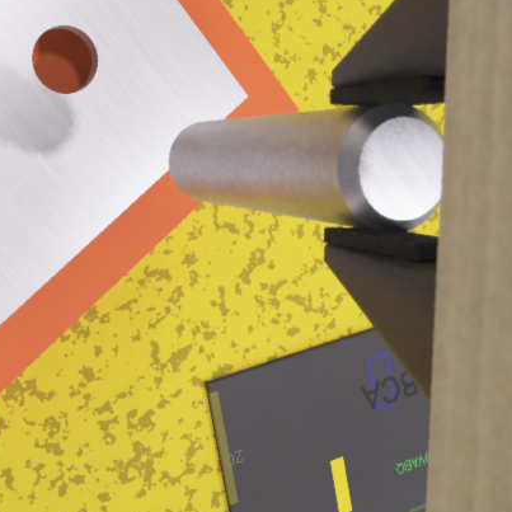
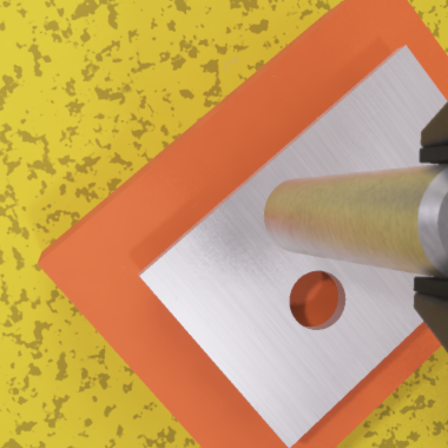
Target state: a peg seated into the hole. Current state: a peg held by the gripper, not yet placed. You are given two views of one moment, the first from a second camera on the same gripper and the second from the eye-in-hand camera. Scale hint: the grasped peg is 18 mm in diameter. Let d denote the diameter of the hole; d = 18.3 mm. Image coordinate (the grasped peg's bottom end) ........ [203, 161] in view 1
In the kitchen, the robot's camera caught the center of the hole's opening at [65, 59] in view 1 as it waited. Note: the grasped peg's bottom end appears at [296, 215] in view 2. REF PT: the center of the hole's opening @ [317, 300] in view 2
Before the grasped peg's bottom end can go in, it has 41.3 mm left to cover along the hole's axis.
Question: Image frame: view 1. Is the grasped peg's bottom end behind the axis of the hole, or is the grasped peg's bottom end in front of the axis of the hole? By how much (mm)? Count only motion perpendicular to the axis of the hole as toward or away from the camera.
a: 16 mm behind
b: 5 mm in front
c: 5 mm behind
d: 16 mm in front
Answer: a

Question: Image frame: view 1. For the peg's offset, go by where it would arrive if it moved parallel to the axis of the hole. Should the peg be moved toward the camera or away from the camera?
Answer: toward the camera

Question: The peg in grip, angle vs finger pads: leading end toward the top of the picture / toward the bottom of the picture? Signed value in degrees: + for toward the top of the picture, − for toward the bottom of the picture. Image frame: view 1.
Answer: 0.0

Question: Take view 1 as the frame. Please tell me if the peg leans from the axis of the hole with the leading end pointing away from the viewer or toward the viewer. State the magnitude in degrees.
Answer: 3.0° away

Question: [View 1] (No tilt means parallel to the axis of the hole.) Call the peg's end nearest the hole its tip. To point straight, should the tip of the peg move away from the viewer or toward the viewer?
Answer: toward

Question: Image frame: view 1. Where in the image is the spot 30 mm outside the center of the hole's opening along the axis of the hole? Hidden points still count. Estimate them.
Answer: [99, 44]

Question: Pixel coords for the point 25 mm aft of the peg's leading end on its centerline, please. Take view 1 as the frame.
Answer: [251, 163]

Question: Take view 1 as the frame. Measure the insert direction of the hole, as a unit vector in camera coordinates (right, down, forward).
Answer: [-0.31, -0.03, 0.95]

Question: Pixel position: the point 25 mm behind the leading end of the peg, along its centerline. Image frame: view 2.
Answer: [340, 217]

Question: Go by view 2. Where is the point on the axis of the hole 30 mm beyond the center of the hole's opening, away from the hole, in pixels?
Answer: [357, 315]

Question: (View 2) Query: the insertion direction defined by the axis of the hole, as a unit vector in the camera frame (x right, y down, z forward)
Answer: [-0.21, -0.03, 0.98]

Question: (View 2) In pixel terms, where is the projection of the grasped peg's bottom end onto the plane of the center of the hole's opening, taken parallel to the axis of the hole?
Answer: [251, 213]

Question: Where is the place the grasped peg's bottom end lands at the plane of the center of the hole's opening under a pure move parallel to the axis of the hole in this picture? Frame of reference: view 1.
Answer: [139, 159]

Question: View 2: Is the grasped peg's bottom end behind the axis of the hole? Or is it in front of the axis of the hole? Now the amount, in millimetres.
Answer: 27 mm in front

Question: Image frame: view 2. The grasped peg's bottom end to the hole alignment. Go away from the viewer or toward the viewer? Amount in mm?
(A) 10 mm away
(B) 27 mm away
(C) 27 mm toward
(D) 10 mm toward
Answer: B
